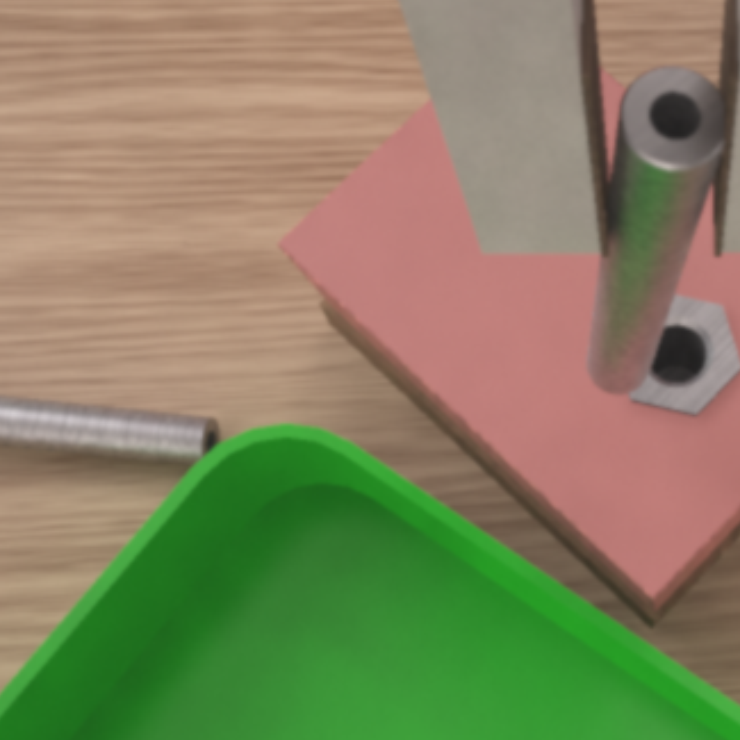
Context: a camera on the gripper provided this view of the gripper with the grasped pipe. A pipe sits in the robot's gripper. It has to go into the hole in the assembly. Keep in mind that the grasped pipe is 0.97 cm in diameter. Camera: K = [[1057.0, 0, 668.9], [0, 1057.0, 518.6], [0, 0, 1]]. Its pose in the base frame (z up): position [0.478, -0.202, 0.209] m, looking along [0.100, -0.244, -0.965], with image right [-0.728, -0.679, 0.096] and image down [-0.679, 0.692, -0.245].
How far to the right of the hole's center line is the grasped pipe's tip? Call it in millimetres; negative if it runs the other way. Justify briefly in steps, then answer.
Tip at x=618, y=364, hole at x=676, y=351
Gap along the axis ≈ 16.1 mm
Pushed straight in, it lands at x=622, y=392
Its miss has a component of 56.5 px to the left
Scale that way ≈ 5.96 px/mm
Offset = 56.5 / 5.96 = 9.5 mm
Final answer: -9.5

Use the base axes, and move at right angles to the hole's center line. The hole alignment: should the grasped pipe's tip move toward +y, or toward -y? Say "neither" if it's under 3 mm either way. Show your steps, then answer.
Move to the right ≈ 9.5 mm, along [-0.69, -0.71, 0.10]
Move away from the viewer ≈ 6.6 mm, along [0.72, -0.69, 0.09]
y: 9.5 × -0.71 + 6.6 × -0.69 = -11.3 mm
Final answer: -y

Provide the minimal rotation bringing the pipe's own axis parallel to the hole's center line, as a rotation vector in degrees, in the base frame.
[-5, 4, -1]

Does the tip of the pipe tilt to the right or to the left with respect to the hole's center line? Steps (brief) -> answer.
Tip at x=618, y=364
50 mm back along its center line: x=650, y=221
If it were straight, that would be at x=597, y=223
The difference has a component of 53.2 px to the right
At about 9.47 px/mm, that's 53.2 / 9.47 = 5.6 mm
Its tail end leans asin(5.6 / 50) = 6° that way, so its tip points to the left
Final answer: Left

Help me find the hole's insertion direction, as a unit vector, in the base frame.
[0.00, -0.13, -0.99]

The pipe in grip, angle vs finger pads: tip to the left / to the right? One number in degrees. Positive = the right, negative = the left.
-6

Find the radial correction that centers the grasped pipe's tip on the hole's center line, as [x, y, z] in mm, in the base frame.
[-1.8, -11.3, 1.5]

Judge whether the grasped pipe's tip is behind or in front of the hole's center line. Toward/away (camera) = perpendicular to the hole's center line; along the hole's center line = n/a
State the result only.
In front

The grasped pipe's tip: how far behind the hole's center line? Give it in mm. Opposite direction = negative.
-6.6
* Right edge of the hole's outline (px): x=707, y=350
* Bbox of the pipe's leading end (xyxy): [586, 333, 649, 394]
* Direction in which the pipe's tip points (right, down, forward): [-0.12, 0.16, 0.98]
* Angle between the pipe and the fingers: 9 degrees
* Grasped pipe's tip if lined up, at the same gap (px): x=678, y=319
